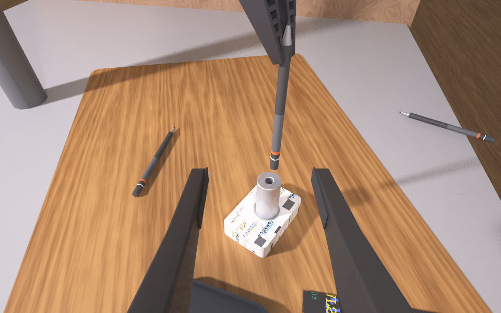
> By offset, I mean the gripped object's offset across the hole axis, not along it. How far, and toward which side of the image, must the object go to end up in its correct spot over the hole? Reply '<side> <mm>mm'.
left 3.2mm

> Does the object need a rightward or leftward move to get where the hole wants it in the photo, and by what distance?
Leftward, 3.2 mm

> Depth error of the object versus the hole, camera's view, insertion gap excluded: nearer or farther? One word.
farther

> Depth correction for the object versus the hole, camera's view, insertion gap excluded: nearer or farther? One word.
nearer
